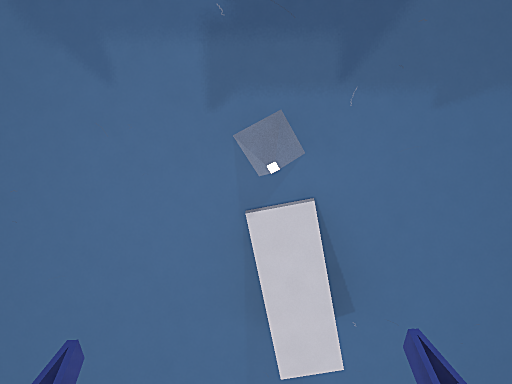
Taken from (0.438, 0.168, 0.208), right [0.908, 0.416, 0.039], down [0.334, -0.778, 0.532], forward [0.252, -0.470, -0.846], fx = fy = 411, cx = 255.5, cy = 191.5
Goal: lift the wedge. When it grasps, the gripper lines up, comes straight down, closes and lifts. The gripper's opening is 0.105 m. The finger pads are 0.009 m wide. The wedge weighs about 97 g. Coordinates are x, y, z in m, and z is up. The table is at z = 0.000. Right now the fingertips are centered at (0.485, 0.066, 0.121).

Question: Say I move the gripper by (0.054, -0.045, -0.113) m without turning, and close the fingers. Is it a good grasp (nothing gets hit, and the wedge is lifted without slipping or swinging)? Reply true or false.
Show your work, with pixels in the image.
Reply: Open fingertips: (208, 258) and (371, 254)
Their height above the table: 0.008 m
Way in: clear.
The fingers overlap it by 0.012 m from their tips.
Width at the pads: 0.044 m
Once gripped, the pads press on it about 10° from head-on.
Weight: about 97 g
Center of mass: (298, 302), 0.035 m horizontally from the middle of where it's gripped
The pads can hold that.
Answer: true
